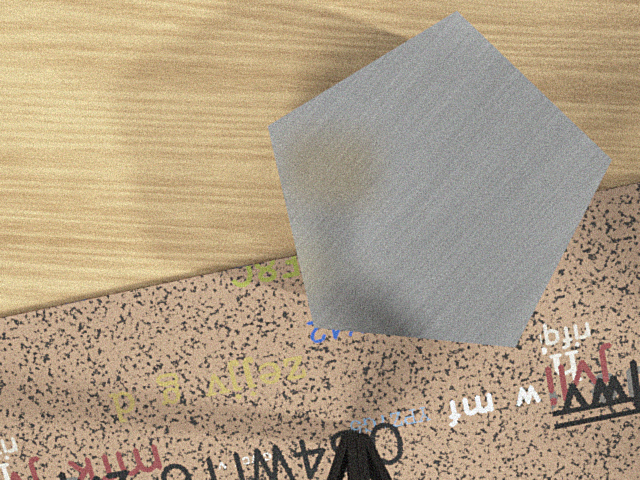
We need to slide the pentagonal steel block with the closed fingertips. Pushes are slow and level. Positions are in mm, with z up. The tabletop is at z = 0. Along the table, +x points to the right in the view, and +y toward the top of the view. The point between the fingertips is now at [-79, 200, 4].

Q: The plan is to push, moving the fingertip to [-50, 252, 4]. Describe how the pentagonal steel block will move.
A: It slides, and turns counterclockwise by about 15° (seen from above).
